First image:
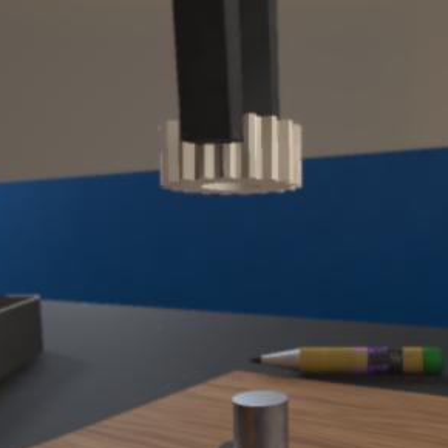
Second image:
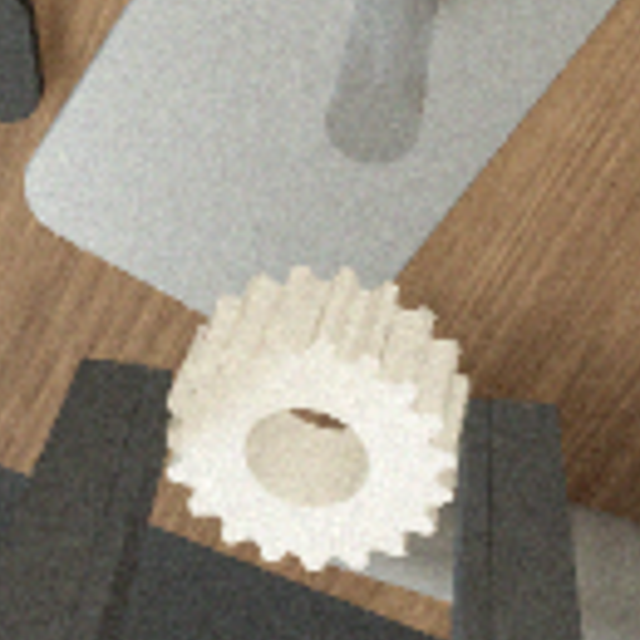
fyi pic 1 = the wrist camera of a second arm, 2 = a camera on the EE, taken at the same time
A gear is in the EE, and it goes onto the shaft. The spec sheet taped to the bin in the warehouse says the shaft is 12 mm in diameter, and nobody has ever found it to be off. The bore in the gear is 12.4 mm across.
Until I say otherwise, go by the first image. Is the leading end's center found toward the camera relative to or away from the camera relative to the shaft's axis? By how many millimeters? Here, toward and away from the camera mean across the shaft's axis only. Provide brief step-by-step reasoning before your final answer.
The first image: leading end at (231, 186), shaft at (260, 398)
The second image: leading end at (330, 382), shaft at (372, 124)
Let g be the gap along the axis, d the offset away from the first image's camera, and s the offset to the right in the first image
s ≈ -4.7 mm
In the first image it looks 43.8 mm out along the axis: 0.96 g + 0.28 d = 43.8
In the second image it looks 0.9 mm across the axis (right is positive): -0.95 d - 0.32 s = 0.9
Solving: g = 45.4 mm, d = 0.6 mm
Final answer: away, 0.6 mm
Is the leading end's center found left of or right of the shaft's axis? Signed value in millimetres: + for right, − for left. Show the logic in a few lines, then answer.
Leading end at (231, 186), shaft at (260, 398)
Gap along the axis ≈ 45.4 mm
Pushed straight on, it lands at (238, 398)
Its miss has a component of 21.7 px left
Scale that way ≈ 4.62 px/mm
Offset = 21.7 / 4.62 = 4.7 mm
Final answer: -4.7
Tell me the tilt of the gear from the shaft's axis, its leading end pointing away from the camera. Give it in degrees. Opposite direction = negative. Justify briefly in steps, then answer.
If it were straight, the gear would be seen about 93° from end-on
It's seen about 97° from end-on
Its rear end leans 97 - 93 = 4° away from the camera, so its leading end points toward the camera
Final answer: -4
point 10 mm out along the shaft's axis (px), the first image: (258, 352)
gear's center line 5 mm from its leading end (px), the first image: (231, 162)
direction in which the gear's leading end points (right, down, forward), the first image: [0.01, 1.00, 0.04]
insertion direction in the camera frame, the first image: [0.02, 0.99, 0.11]
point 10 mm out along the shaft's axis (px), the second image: (364, 165)
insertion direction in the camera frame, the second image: [0.05, -0.49, 0.87]
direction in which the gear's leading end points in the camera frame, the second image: [0.13, -0.48, 0.87]
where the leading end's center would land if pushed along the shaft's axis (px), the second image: (373, 157)
